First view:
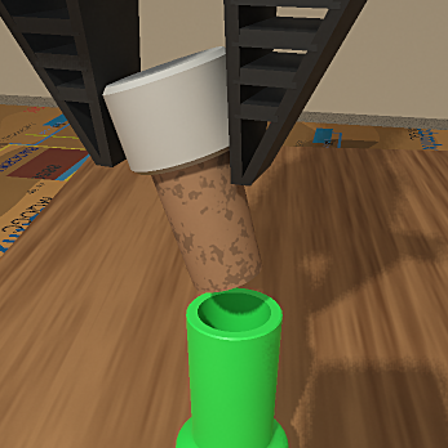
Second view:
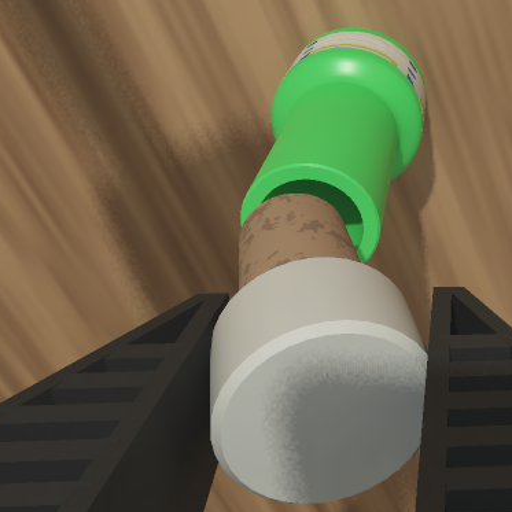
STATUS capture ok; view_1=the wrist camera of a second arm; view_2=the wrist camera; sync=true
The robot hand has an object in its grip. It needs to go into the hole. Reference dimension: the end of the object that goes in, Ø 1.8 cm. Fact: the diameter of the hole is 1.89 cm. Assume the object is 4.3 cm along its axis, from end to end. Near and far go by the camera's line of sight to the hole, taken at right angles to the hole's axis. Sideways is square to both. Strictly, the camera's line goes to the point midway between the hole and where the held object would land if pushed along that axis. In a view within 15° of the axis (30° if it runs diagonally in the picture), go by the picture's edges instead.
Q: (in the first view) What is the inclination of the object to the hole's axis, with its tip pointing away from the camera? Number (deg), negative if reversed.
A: -4

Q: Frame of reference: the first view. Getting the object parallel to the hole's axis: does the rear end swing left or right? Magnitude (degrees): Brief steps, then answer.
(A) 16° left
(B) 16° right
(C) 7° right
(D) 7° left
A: Tip at (227, 274)
30 mm back along its center line: (186, 141)
If it were straight, that would be at (228, 137)
The difference has a component of 42.3 px left
At about 5.01 px/mm, that's 42.3 / 5.01 = 8.4 mm
Its rear end leans asin(8.4 / 30) = 16° that way, so its tip points right
Answer: B

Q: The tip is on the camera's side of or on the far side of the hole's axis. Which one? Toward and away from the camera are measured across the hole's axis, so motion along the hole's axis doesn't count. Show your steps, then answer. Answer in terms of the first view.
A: The first view: tip at (227, 274), hole at (234, 311)
The second view: tip at (293, 240), hole at (310, 226)
Let g be the gap along the axis, d the offset away from the first view's camera, and s the offset to the right in the first view
s ≈ -1.7 mm
In the first view it looks 8.5 mm out along the axis: 0.85 g + 0.53 d = 8.5
In the second view it looks -1.7 mm across the axis (right is positive): 0.68 d - 0.73 s = -1.7
Solving: g = 12.7 mm, d = -4.3 mm
Answer: Camera's side
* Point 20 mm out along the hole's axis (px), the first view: (235, 237)
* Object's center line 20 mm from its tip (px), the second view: (308, 307)
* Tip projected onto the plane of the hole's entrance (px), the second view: (308, 203)
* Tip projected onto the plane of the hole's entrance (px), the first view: (227, 320)

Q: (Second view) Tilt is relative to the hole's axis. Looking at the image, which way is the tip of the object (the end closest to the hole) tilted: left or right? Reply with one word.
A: left

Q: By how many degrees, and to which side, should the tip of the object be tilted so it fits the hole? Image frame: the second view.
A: 15° to the right
